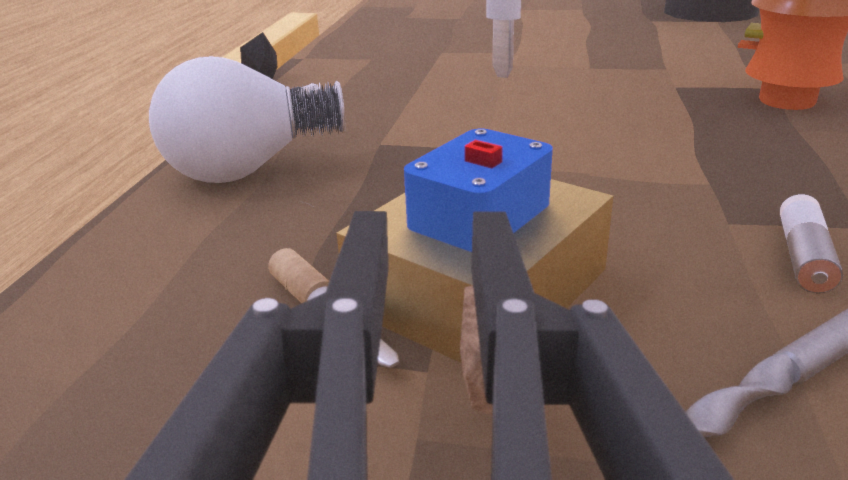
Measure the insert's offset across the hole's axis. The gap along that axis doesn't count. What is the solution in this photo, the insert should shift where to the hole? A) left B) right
A

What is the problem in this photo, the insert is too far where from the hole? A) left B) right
B

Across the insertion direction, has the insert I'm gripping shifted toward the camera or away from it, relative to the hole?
It has shifted toward the camera.

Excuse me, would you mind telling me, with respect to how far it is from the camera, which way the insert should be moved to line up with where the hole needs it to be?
Farther from the camera

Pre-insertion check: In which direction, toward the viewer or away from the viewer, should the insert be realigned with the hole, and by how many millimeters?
Away from the viewer, 3.6 mm
